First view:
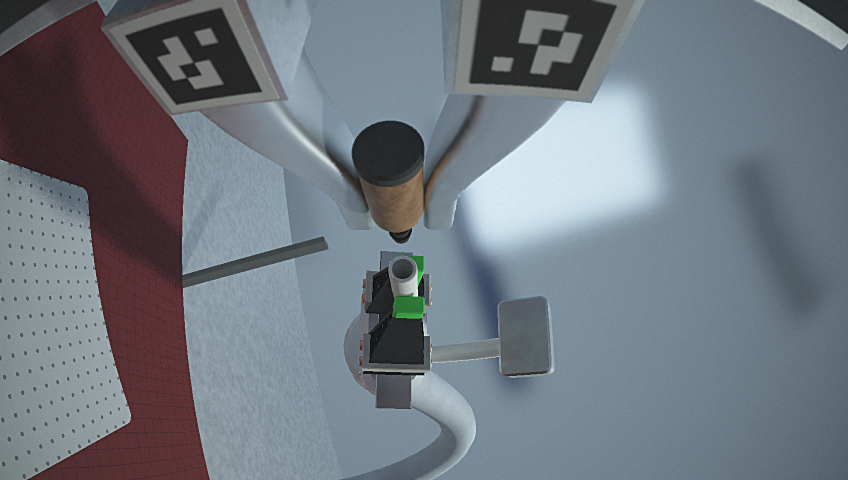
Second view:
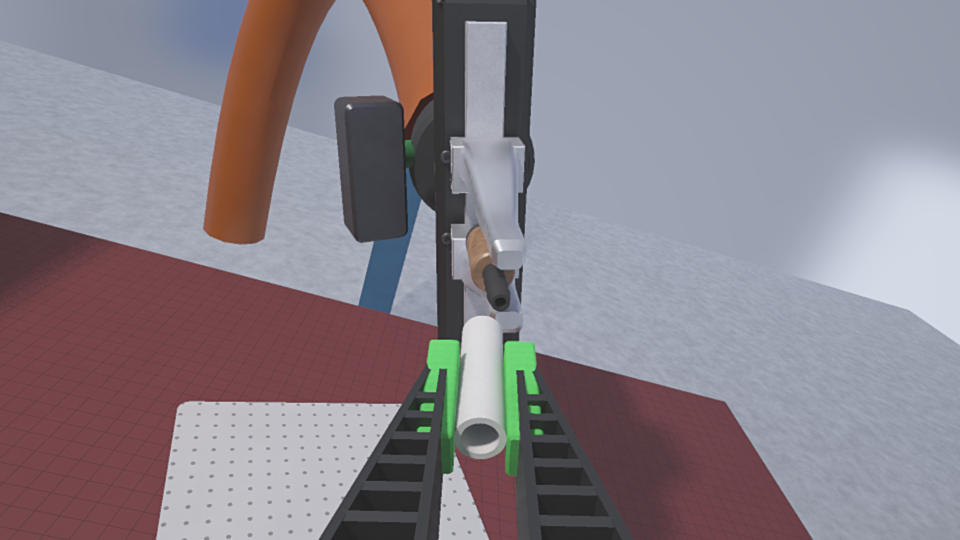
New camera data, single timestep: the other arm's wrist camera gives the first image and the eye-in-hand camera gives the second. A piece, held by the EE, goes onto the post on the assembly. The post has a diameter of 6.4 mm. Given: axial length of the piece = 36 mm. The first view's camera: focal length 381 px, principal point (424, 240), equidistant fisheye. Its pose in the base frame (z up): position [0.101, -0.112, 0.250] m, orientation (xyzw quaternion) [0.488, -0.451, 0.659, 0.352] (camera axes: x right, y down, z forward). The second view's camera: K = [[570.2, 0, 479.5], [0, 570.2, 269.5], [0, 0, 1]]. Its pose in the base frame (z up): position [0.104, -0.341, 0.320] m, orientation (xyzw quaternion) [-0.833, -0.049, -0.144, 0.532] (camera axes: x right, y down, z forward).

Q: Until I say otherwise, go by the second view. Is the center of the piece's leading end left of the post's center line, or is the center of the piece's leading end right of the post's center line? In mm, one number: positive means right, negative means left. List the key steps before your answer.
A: Leading end at (482, 332), post at (500, 302)
Gap along the axis ≈ 14.3 mm
Pushed straight on, it lands at (477, 304)
Its miss has a component of 22.5 px left
Scale that way ≈ 3.89 px/mm
Offset = 22.5 / 3.89 = 5.8 mm
Answer: -5.8

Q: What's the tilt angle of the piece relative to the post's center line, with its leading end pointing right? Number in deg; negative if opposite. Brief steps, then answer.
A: Leading end at (482, 332)
30 mm back along its center line: (480, 415)
If it were straight, that would be at (495, 414)
The difference has a component of 15.2 px left
At about 5.38 px/mm, that's 15.2 / 5.38 = 2.8 mm
Its rear end leans asin(2.8 / 30) = 5° that way, so its leading end points right
Answer: +5

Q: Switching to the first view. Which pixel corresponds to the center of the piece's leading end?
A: (402, 268)

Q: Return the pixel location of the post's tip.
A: (401, 235)

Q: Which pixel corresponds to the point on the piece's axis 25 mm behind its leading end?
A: (405, 292)

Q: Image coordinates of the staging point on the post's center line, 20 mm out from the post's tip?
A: (404, 256)

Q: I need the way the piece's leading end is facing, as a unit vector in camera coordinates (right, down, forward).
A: [0.01, -0.43, -0.90]

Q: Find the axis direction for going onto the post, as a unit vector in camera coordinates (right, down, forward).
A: [0.00, -0.34, -0.94]

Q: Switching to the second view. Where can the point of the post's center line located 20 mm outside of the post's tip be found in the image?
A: (510, 343)

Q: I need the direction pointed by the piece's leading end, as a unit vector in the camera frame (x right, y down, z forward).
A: [0.01, -0.41, 0.91]

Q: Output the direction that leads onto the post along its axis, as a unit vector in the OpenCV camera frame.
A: [-0.08, -0.41, 0.91]

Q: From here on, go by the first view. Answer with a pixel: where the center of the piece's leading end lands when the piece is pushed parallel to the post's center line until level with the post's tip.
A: (399, 255)
